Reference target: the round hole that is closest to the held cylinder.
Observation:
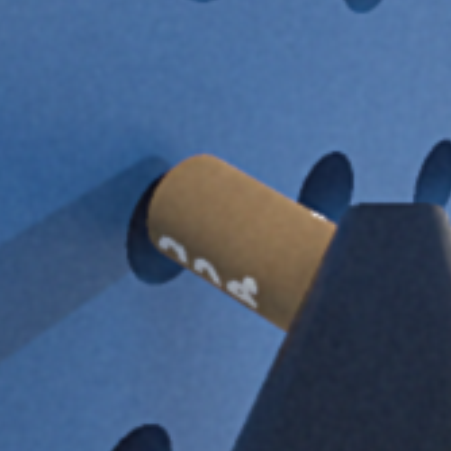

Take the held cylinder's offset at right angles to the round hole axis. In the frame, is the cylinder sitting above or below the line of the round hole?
Above
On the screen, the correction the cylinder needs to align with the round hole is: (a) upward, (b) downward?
(b) downward
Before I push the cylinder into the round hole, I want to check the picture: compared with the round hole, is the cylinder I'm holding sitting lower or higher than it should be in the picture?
higher
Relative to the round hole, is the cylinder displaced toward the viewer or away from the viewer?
Toward the viewer
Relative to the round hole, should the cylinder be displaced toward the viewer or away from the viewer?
Away from the viewer
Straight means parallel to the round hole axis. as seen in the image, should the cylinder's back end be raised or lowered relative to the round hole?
it should be raised.
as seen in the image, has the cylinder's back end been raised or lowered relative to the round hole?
it's been lowered.
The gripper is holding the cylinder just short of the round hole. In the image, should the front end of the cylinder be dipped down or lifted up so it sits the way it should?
down
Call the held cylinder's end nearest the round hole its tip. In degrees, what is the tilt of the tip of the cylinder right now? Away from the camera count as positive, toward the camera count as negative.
+5°
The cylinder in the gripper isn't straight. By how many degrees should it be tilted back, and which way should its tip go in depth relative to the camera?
5°, tip toward the camera
